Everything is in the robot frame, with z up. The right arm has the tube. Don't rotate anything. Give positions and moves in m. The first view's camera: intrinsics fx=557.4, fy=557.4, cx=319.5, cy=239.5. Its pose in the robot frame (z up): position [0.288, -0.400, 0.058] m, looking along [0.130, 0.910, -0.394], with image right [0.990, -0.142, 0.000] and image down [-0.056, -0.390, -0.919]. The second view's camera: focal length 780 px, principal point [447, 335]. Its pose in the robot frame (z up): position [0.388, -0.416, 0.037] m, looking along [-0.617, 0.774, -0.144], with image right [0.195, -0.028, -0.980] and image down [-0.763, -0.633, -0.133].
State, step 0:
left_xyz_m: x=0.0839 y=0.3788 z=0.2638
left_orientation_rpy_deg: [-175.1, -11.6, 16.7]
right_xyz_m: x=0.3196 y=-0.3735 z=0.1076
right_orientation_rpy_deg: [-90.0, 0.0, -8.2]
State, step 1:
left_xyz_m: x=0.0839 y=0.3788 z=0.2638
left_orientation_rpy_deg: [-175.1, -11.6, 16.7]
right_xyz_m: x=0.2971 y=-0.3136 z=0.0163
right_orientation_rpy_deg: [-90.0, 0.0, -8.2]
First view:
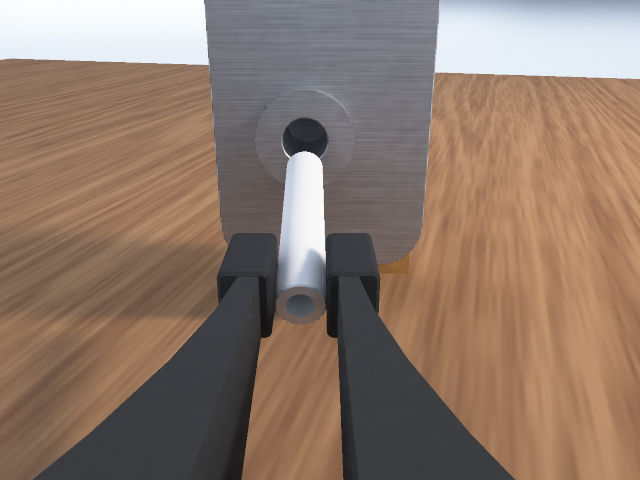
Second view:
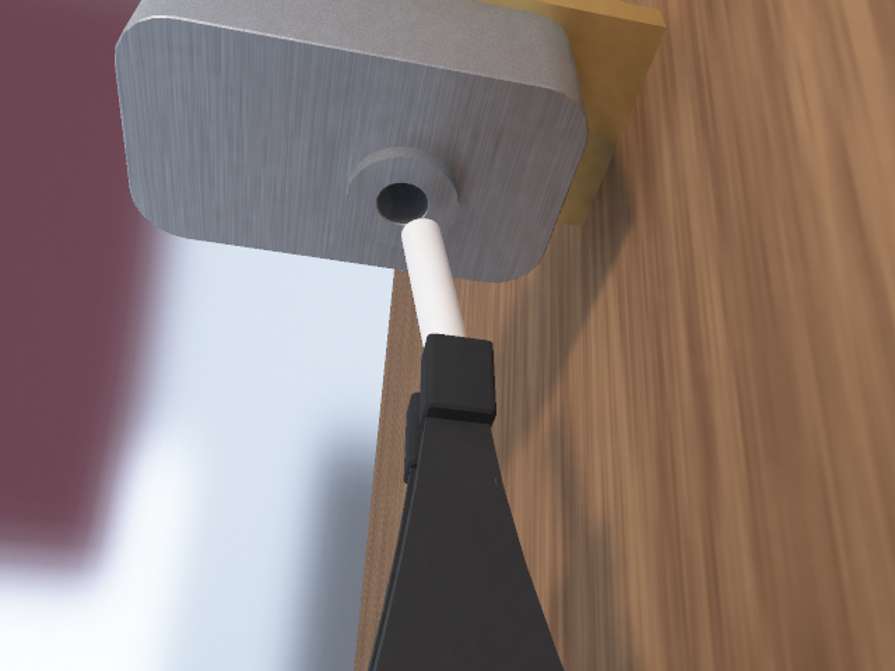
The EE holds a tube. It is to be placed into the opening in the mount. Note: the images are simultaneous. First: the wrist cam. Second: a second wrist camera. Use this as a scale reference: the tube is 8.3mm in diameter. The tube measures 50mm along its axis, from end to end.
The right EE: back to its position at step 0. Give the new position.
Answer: x=0.3196 y=-0.3735 z=0.1076

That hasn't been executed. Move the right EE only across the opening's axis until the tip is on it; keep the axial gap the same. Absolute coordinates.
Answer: x=0.2970 y=-0.3136 z=0.0206
